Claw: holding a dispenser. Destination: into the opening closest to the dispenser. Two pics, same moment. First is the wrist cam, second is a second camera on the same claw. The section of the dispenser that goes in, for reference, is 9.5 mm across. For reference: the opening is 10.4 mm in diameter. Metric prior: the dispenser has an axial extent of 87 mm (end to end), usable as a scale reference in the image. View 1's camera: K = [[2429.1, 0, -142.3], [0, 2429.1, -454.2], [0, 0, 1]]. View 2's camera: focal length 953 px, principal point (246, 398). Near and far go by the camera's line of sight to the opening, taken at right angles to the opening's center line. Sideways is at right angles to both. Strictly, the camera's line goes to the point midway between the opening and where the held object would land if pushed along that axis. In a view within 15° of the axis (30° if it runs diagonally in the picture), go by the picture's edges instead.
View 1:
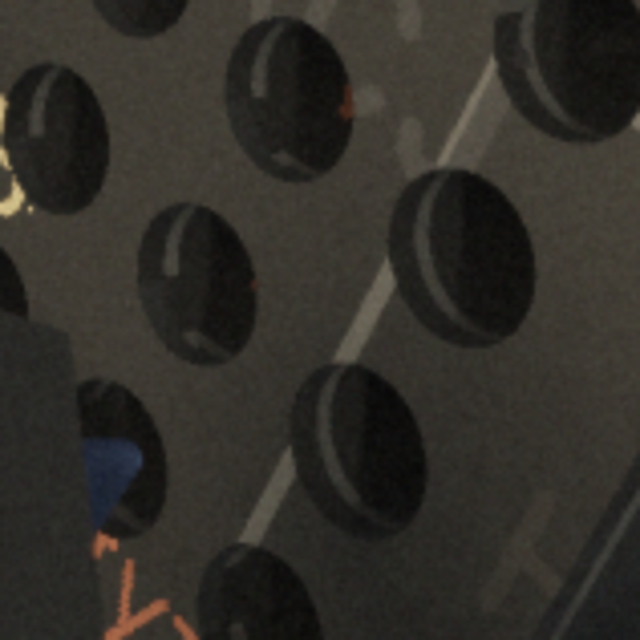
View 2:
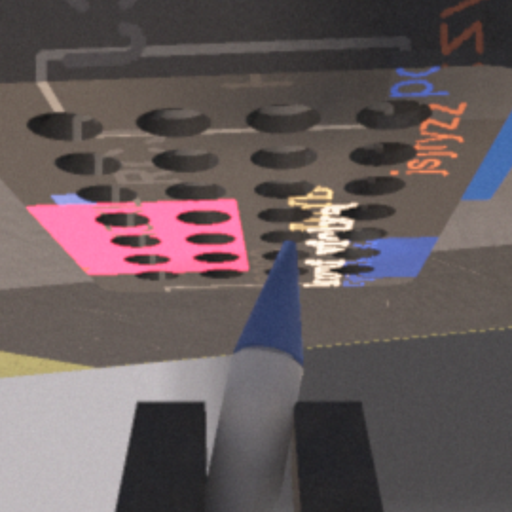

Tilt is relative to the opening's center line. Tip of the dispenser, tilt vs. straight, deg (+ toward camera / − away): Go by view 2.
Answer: -14°

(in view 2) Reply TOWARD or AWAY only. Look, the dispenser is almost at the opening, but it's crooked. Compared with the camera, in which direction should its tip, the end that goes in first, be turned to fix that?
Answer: TOWARD

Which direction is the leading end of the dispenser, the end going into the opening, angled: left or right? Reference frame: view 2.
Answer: right

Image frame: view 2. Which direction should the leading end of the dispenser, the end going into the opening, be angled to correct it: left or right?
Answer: left

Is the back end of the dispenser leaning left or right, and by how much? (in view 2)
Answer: Left, 11°

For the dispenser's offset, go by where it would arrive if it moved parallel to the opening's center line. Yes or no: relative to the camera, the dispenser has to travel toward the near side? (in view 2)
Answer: Yes
